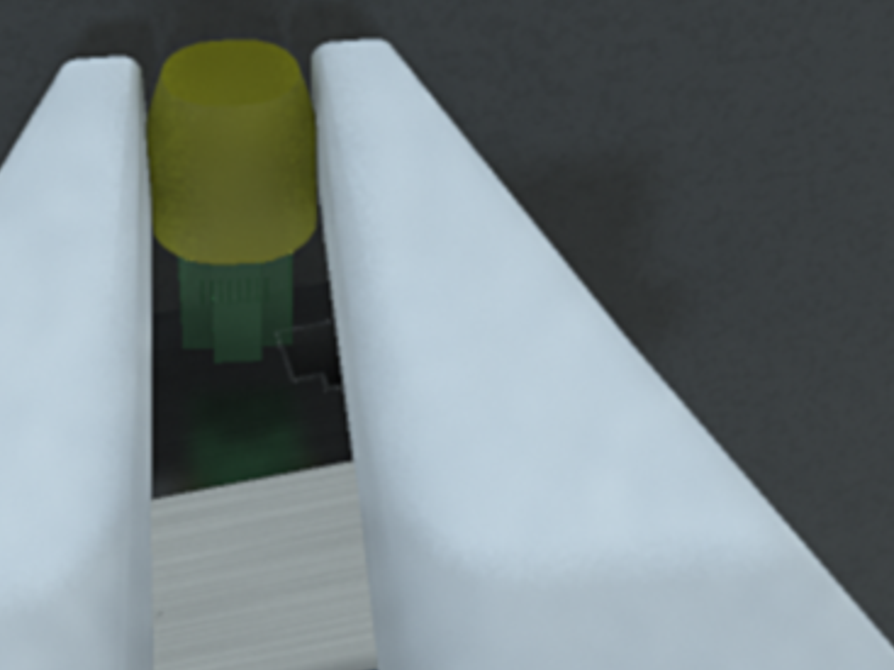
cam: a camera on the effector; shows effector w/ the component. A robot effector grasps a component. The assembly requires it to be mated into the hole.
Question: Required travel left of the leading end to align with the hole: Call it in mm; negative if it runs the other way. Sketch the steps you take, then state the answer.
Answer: Leading end at [236, 326], hole at [340, 345]
Gap along the axis ≈ 6.5 mm
Pushed straight in, it lands at [239, 369]
Its miss has a component of 101.6 px left
Scale that way ≈ 9.0 px/mm
Offset = 101.6 / 9.0 = 11.3 mm
Final answer: -11.3

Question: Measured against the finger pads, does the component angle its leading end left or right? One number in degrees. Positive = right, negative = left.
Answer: -2

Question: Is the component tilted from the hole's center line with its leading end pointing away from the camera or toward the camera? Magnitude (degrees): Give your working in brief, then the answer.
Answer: Leading end at [236, 326]
30 mm back along its center line: [230, 103]
If it were straight, that would be at [221, 102]
The difference has a component of 1.3 px toward the camera
At about 6.1 px/mm, that's 1.3 / 6.1 = 0.2 mm
Its rear end leans asin(0.2 / 30) = 0° that way
Final answer: 0°

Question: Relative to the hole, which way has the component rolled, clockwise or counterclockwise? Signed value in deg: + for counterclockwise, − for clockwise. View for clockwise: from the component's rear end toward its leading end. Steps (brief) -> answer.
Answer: Across its leading end, its midline runs from [183, 328] to [290, 324]
Matched to the hole, that would run from [183, 335] to [288, 318]
So it's rolled about 10° clockwise
Final answer: -10

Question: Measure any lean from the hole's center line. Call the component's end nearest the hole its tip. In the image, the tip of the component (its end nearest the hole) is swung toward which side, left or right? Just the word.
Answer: left

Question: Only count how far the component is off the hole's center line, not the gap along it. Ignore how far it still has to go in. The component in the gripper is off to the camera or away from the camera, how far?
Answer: To the camera, 3.2 mm.

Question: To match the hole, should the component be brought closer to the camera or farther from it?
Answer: Farther

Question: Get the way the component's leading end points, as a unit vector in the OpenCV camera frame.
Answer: [0.04, 0.77, 0.63]

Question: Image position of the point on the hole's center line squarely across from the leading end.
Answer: [339, 303]
